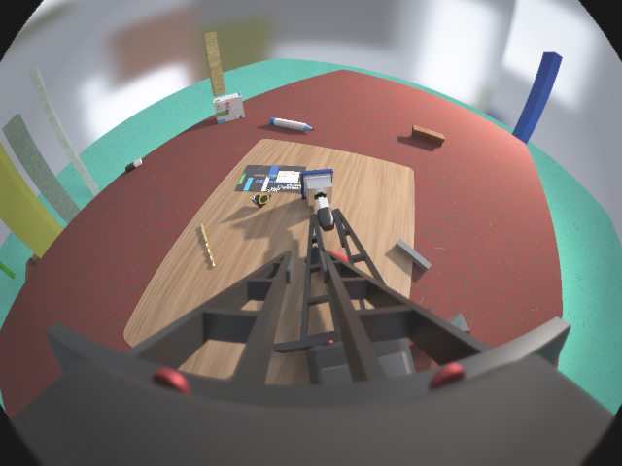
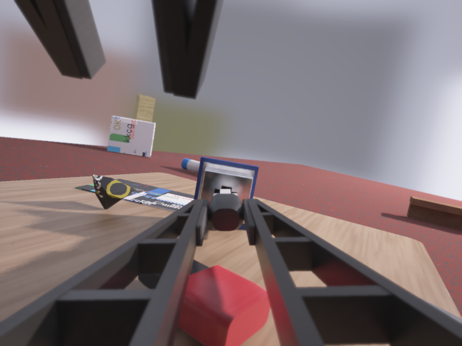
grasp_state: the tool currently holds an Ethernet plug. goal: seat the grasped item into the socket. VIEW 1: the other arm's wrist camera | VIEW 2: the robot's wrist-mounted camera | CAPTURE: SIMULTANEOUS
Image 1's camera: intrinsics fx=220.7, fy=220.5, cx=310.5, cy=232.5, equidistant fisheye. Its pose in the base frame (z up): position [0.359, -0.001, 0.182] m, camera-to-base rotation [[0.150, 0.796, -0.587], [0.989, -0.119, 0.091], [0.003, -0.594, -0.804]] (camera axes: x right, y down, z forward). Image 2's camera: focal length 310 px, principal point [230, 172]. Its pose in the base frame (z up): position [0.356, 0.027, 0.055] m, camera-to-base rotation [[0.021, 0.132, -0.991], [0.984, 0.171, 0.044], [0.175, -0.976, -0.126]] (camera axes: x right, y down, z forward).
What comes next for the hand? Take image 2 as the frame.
Roll the Ethernet plug 10° clockwise, as seen from its rear end. Then slide it straight in.
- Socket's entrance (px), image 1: [320, 196]
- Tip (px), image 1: [321, 200]
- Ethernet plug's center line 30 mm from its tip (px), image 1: [327, 223]
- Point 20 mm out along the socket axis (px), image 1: [323, 210]
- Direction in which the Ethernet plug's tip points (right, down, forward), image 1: [-0.15, -0.80, 0.59]
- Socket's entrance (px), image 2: [225, 197]
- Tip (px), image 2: [225, 199]
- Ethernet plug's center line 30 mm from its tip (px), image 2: [225, 215]
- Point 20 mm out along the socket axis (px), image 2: [225, 206]
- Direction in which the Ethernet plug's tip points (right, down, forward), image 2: [-0.02, -0.13, 0.99]
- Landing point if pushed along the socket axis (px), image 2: [225, 197]
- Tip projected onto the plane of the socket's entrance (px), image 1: [320, 196]
